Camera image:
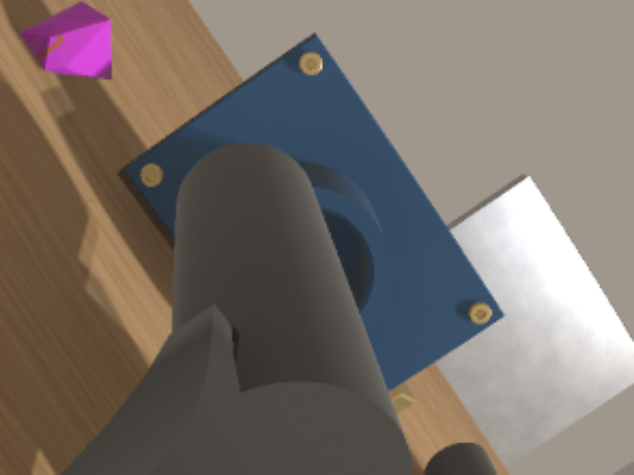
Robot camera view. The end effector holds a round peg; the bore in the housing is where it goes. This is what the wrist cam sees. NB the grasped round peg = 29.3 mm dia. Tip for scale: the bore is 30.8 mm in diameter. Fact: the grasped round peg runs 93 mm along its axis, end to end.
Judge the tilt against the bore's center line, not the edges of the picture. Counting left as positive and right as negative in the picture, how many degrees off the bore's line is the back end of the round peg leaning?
-6°
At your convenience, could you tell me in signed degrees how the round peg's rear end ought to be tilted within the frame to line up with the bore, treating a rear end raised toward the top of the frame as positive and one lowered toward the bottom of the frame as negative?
+9°
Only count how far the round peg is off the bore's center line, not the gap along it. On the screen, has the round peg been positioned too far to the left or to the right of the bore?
It has been positioned too far to the left.
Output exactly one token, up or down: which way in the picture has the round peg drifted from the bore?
up
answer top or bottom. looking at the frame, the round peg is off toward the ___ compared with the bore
top
